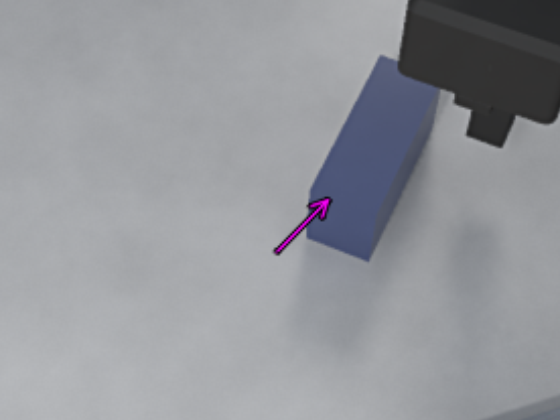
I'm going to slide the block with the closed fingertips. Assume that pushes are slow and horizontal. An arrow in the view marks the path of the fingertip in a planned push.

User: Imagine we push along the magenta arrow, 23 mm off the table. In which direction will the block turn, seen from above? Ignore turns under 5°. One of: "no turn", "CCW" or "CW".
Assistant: no turn
